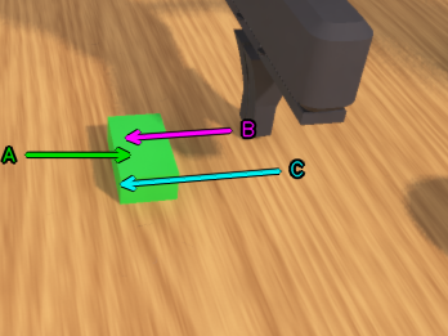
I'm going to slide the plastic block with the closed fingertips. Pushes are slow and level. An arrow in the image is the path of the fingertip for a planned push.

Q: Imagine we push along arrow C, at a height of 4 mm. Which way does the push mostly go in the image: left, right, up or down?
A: left

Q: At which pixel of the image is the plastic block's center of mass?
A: (141, 156)

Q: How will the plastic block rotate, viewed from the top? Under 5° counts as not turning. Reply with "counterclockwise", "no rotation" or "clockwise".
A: clockwise
